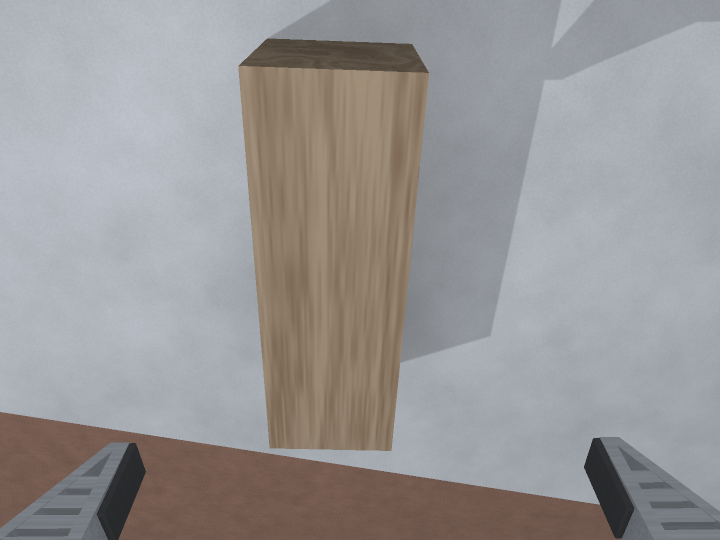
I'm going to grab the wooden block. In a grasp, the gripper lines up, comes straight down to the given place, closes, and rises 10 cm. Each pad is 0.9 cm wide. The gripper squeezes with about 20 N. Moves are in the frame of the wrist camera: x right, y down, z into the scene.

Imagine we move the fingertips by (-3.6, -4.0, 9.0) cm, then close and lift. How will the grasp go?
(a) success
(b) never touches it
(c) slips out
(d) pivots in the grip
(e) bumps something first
e
